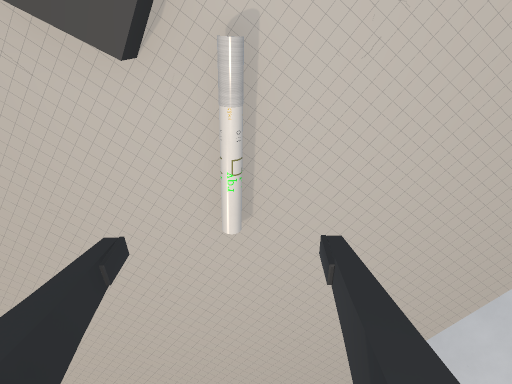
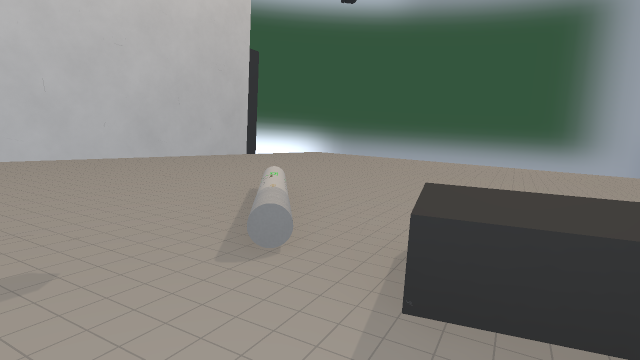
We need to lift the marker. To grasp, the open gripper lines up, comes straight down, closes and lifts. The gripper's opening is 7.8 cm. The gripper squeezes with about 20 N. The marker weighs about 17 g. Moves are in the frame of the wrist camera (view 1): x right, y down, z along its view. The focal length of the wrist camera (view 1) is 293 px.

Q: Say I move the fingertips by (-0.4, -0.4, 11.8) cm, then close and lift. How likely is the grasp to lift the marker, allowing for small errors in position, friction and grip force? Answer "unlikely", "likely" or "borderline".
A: likely
